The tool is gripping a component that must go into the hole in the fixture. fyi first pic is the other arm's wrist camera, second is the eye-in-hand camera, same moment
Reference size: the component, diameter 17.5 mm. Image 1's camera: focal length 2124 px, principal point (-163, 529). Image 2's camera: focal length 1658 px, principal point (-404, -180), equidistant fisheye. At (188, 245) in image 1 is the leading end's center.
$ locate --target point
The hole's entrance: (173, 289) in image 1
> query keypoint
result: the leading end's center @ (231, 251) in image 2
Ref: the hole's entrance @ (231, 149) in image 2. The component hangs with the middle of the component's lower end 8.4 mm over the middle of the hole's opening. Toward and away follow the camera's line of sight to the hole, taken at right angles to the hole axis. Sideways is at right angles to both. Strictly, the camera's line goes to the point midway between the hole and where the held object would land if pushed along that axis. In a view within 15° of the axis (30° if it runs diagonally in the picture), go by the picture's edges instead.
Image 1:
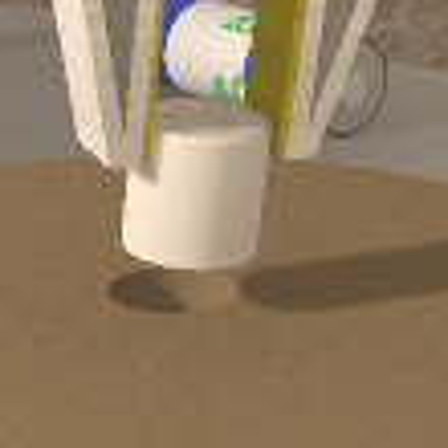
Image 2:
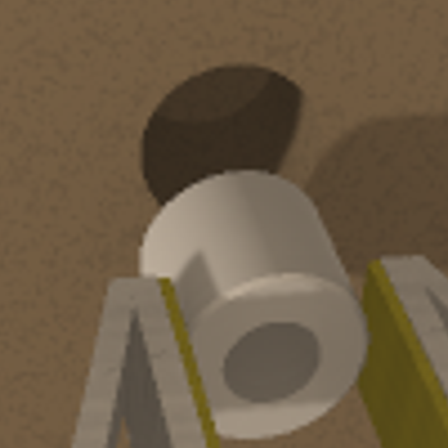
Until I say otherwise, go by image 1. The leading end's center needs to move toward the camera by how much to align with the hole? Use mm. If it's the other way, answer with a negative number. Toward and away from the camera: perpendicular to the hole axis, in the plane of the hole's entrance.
-6
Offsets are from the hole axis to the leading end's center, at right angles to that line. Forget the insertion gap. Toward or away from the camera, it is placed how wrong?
Too much toward the camera
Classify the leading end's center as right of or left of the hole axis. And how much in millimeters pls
2 mm right
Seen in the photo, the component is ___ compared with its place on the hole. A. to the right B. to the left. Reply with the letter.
A
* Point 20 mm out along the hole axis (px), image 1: (175, 146)
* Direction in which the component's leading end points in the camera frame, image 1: [-0.03, 0.88, 0.47]
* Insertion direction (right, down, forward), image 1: [0.06, 0.89, 0.45]
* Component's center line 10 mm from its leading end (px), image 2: (254, 314)
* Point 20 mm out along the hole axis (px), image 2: (263, 257)
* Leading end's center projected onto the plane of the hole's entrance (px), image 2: (219, 207)
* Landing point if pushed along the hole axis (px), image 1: (187, 305)
